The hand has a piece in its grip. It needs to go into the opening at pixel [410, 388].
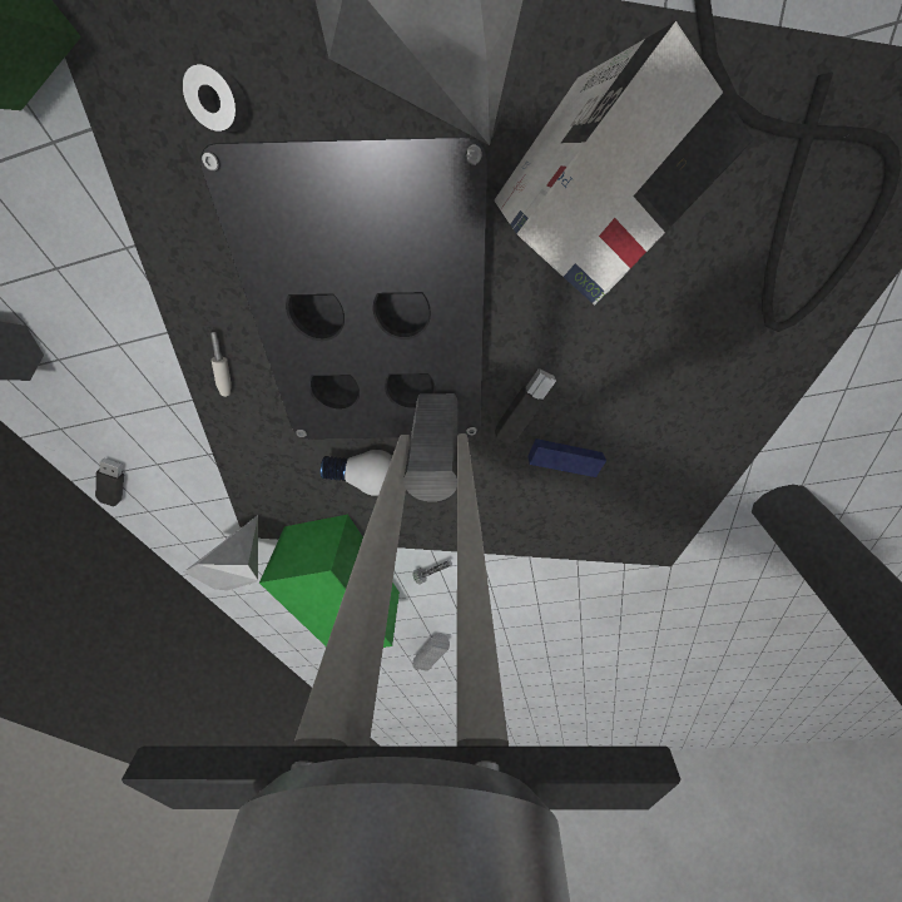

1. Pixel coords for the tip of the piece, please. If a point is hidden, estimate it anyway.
(437, 404)

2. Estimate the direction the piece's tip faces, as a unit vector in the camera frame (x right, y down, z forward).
[0.01, -0.62, 0.78]

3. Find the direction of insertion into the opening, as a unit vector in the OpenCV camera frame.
[0.00, -0.62, 0.78]

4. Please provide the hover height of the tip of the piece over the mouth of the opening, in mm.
5 mm

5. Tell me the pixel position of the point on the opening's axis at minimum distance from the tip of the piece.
(409, 392)

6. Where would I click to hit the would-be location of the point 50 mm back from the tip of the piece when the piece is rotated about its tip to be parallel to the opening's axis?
(432, 462)

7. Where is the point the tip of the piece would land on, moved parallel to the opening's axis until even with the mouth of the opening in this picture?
(437, 399)

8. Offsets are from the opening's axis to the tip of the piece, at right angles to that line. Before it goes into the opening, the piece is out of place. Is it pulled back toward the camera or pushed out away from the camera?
Pushed out

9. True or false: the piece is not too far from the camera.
False

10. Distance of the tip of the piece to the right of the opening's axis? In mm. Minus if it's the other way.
16

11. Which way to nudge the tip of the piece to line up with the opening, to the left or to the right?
Left

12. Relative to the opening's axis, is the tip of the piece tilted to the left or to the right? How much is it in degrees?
0°

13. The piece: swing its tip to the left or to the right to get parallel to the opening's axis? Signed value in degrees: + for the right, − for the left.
0
